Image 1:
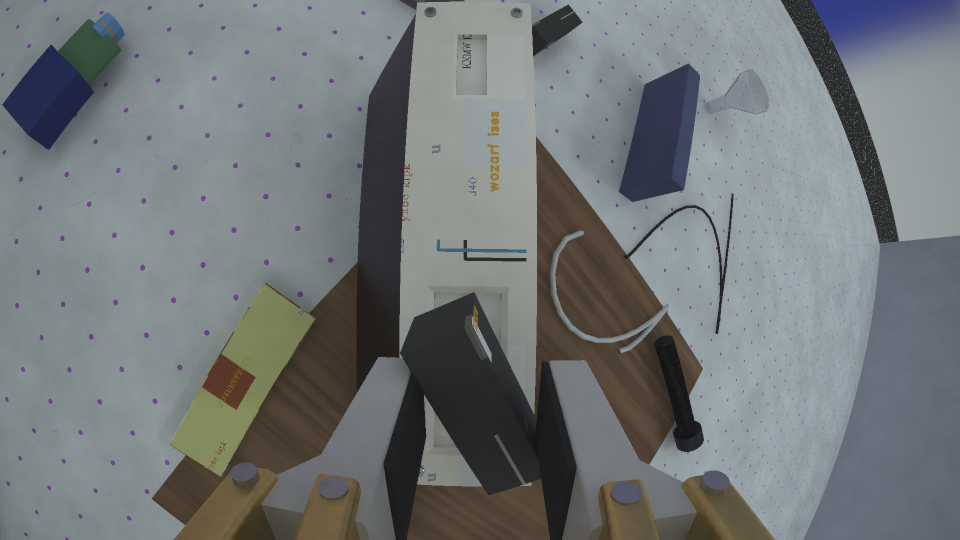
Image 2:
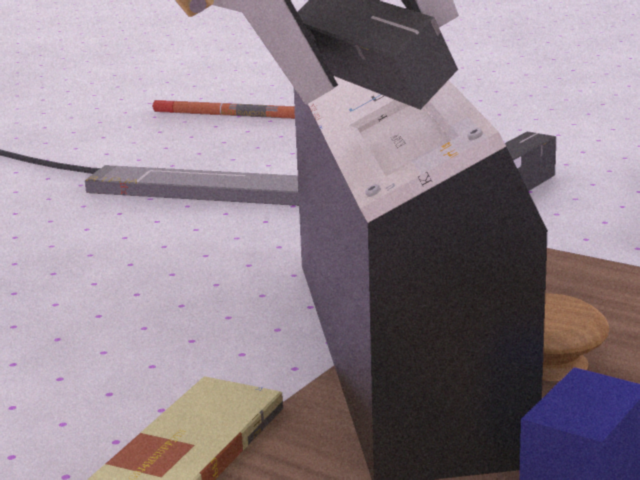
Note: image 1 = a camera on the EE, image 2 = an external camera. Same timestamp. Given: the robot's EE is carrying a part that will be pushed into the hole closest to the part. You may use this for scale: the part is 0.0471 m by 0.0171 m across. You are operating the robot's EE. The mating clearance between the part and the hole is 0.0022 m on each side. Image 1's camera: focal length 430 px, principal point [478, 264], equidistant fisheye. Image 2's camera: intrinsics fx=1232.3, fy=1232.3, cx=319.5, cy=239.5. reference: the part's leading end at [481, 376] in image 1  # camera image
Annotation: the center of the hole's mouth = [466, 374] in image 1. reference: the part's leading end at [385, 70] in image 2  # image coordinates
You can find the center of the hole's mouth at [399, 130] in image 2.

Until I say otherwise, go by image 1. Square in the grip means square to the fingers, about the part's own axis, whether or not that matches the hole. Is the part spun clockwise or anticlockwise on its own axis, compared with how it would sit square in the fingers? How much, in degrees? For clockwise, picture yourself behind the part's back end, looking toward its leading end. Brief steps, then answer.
Across its leading end, its midline runs from [455, 386] to [508, 366]
Square in the fingers, that would run from [453, 376] to [510, 377]
So it's rolled about 25° anticlockwise
Answer: 25° anticlockwise
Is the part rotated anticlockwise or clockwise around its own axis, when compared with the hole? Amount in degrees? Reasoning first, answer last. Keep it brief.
Across its leading end, its midline runs from [455, 386] to [508, 366]
Matched to the hole, that would run from [453, 376] to [510, 377]
So it's rolled about 25° anticlockwise
Answer: 25° anticlockwise
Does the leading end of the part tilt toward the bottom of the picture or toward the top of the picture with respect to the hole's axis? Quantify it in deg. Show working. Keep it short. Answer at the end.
Leading end at [481, 376]
20 mm back along its center line: [481, 419]
If it were straight, that would be at [483, 393]
The difference has a component of 27.8 px toward the bottom of the picture
At about 4.13 px/mm, that's 27.8 / 4.13 = 6.7 mm
Its back end leans asin(6.7 / 20) = 20° that way, so its leading end points toward the top of the picture
Answer: 20° up
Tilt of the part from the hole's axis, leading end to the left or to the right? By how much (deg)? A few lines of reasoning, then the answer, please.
Leading end at [481, 376]
20 mm back along its center line: [481, 419]
If it were straight, that would be at [483, 393]
The difference has a component of 1.8 px to the left
At about 4.35 px/mm, that's 1.8 / 4.35 = 0.4 mm
Its back end leans asin(0.4 / 20) = 1° that way, so its leading end points to the right
Answer: 1° right
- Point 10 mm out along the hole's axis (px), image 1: [465, 380]
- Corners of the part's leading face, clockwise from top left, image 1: [417, 317], [473, 294], [538, 427], [489, 444]
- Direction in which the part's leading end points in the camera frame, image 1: [0.02, -0.27, 0.96]
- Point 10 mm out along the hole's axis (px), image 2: [385, 102]
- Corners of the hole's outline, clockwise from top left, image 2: [354, 124], [413, 91], [451, 137], [384, 174]
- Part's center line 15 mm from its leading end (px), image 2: [366, 34]
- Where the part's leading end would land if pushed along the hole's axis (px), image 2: [411, 120]
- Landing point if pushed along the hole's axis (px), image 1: [481, 366]
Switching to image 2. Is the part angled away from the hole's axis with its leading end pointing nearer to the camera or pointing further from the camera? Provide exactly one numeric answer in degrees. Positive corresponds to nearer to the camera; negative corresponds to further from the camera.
-20
